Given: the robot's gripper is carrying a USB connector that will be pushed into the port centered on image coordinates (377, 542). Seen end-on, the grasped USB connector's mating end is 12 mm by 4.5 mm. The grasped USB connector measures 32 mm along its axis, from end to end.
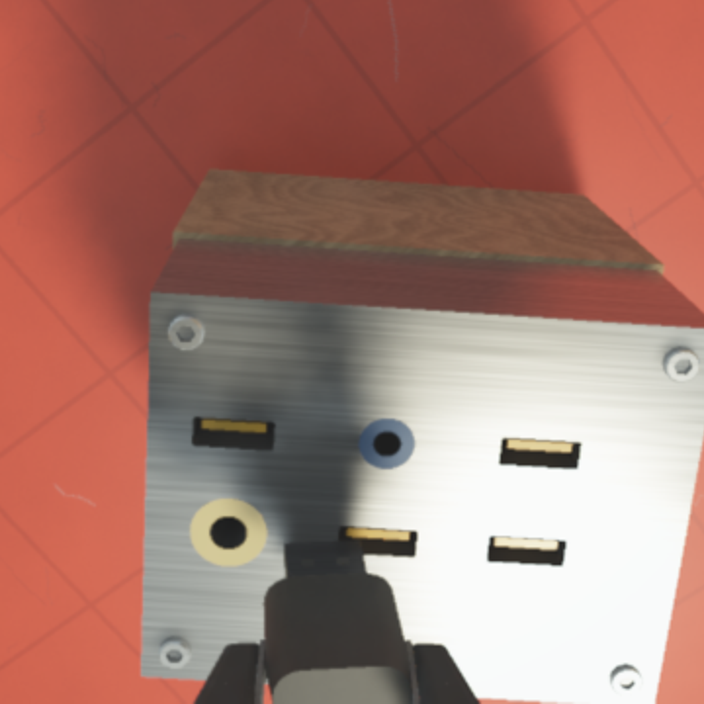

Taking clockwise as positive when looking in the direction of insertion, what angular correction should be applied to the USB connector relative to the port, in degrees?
4°
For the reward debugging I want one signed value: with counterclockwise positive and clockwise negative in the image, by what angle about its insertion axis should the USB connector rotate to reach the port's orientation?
-4°
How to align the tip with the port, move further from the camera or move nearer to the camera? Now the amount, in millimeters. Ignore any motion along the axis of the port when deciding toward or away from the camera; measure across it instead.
nearer, 1.3 mm
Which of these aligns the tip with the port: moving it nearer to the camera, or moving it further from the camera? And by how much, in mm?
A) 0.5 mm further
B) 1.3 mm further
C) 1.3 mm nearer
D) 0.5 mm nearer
C
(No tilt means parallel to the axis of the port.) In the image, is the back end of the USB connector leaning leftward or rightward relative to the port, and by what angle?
Rightward, 5°
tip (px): (322, 553)
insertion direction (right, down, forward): [0.00, -0.26, 0.96]
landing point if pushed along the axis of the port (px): (322, 551)
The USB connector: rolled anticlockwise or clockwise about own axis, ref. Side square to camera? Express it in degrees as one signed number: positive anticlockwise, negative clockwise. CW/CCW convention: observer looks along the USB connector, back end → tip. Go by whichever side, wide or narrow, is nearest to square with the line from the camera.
-7
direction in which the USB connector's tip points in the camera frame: [-0.08, -0.27, 0.96]
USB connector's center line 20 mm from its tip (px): (333, 637)
